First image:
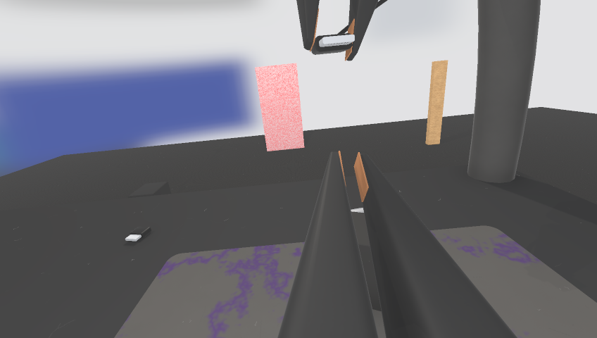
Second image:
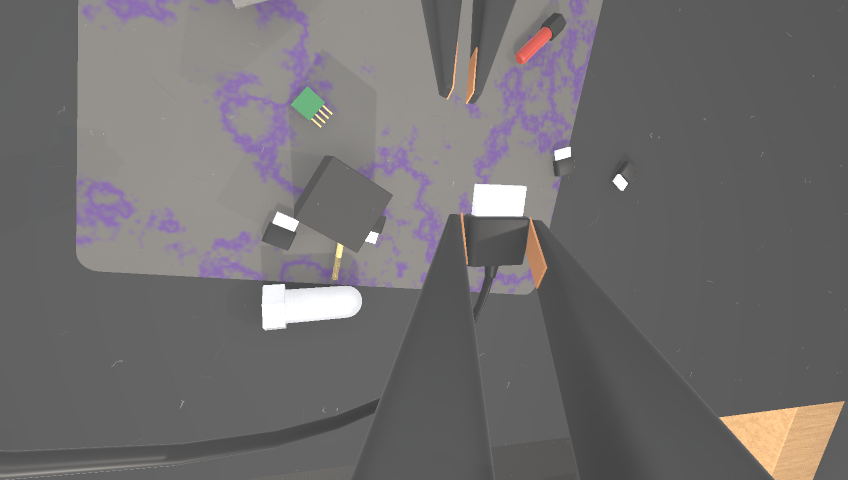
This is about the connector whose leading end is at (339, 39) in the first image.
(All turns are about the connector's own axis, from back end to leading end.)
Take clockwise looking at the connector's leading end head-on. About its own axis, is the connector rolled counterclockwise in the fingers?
Yes
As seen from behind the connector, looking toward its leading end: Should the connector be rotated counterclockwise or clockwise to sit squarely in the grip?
Counterclockwise
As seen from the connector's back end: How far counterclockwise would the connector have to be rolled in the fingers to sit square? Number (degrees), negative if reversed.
18
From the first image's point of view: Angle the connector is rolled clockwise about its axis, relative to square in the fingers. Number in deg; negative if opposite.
-18
